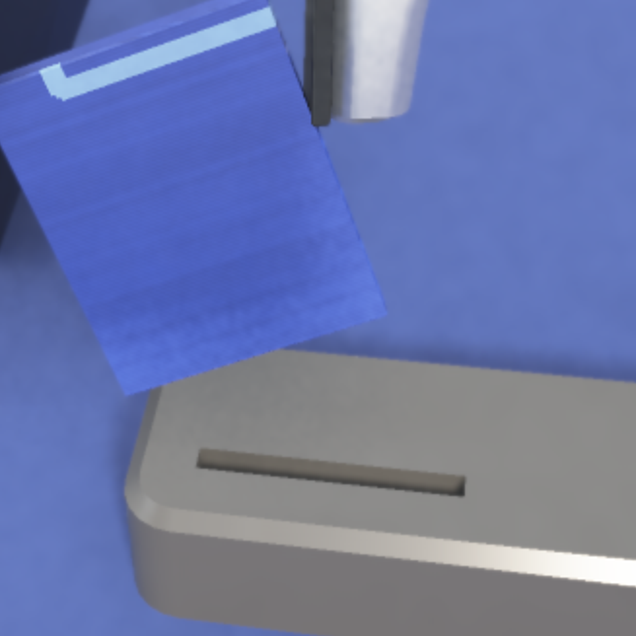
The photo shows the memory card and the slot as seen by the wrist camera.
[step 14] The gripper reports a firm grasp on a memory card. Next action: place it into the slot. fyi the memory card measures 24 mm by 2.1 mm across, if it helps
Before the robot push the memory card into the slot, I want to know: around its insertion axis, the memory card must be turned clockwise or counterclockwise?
Clockwise
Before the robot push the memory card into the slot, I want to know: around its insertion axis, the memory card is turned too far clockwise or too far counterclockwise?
Too far counterclockwise
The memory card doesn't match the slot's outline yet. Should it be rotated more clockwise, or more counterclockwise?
It should be rotated more clockwise.
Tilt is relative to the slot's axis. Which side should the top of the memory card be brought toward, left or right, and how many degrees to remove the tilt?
Right, 18°
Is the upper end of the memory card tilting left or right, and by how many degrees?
Left, 18 degrees
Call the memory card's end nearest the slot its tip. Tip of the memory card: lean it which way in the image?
Left
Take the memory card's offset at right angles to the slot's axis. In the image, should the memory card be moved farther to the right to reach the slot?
Yes
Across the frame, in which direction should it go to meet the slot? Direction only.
right
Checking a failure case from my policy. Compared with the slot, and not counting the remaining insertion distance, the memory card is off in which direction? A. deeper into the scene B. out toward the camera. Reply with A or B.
A
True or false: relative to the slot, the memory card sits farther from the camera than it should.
True
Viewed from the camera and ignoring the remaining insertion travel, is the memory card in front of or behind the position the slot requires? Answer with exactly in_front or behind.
behind
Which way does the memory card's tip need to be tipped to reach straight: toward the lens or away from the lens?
Away from the lens, by 8°.
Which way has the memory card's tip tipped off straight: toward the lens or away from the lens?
Toward the lens, by 8°.
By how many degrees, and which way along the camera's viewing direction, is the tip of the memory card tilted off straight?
8° toward the camera
